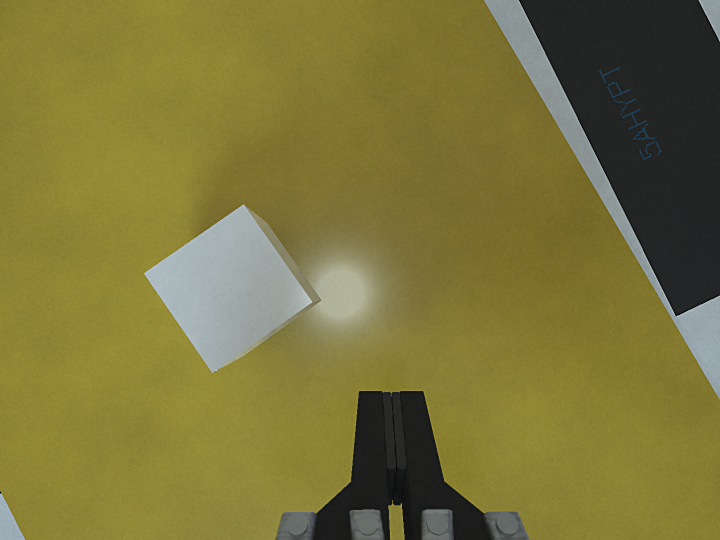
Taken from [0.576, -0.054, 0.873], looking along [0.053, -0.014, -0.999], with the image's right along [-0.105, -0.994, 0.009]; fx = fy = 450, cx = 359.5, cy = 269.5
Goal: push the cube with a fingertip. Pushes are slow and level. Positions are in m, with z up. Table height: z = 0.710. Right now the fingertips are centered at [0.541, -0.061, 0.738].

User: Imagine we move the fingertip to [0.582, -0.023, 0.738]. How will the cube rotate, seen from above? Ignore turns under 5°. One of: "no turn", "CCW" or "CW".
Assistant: CCW

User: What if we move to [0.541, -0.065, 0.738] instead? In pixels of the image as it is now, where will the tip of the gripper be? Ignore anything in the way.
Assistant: [403, 410]
